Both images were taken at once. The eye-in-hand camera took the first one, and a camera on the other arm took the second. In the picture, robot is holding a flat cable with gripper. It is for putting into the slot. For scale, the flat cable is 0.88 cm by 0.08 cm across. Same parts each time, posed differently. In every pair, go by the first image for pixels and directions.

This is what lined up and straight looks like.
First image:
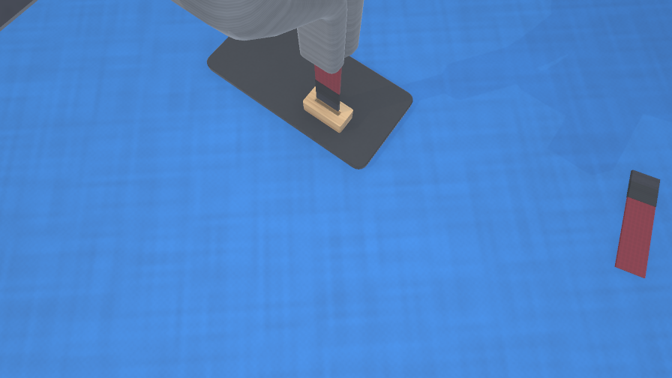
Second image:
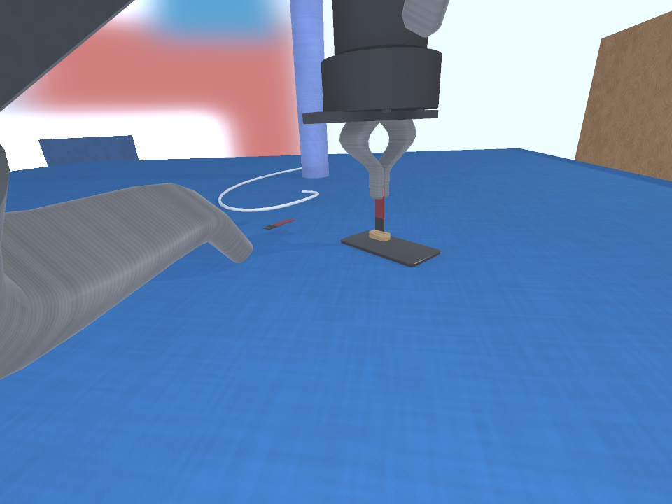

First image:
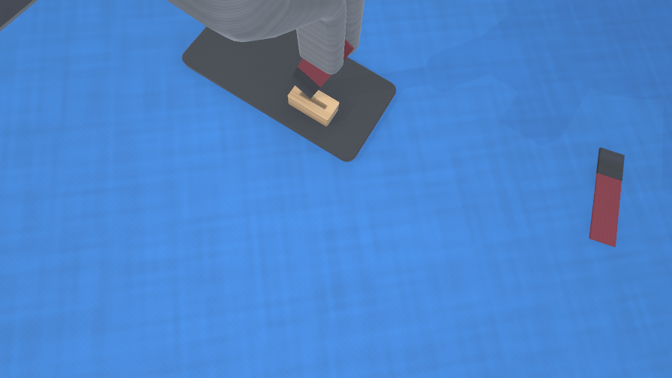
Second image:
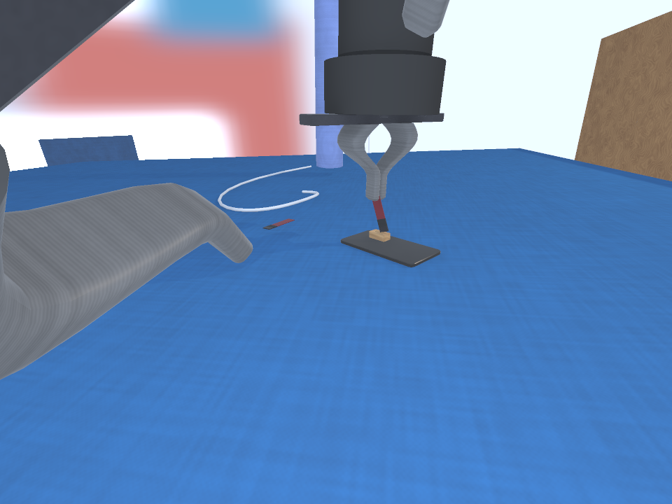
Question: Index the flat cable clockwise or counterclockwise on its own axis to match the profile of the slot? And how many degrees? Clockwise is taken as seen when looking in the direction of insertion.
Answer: 4 degrees counterclockwise

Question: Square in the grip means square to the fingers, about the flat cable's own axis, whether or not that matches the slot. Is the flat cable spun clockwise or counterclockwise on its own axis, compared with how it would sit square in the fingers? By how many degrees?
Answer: 0 degrees

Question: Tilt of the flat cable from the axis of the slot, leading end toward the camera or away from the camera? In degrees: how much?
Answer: 9 degrees away

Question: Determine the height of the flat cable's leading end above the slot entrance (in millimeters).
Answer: 1.5

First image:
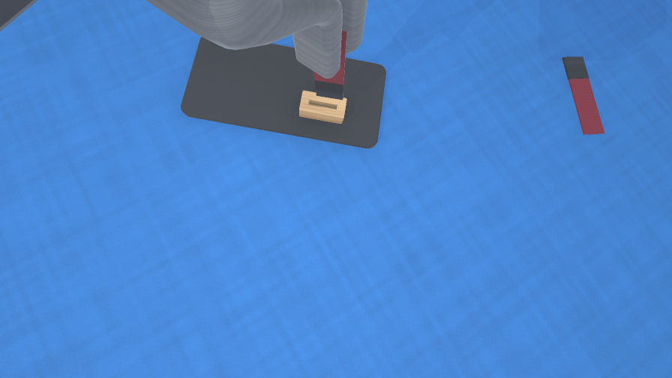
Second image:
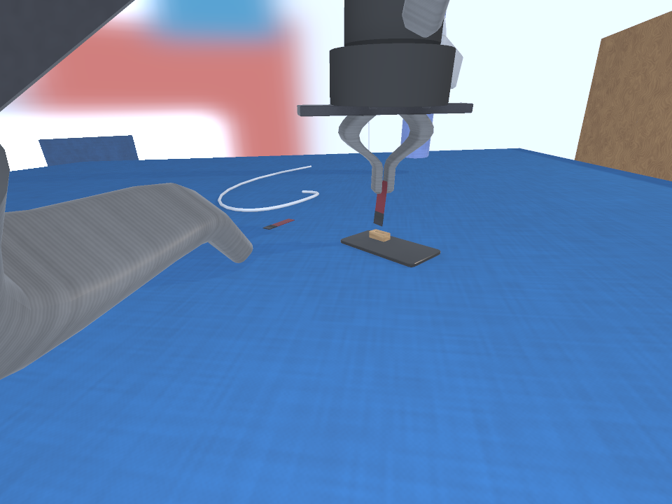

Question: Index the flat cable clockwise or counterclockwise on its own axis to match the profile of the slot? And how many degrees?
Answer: 1 degree counterclockwise

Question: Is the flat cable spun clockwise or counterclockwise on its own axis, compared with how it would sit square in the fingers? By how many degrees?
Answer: 26 degrees counterclockwise

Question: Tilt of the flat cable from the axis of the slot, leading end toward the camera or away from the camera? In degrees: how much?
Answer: 3 degrees away

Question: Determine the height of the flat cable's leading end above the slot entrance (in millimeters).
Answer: 5.7
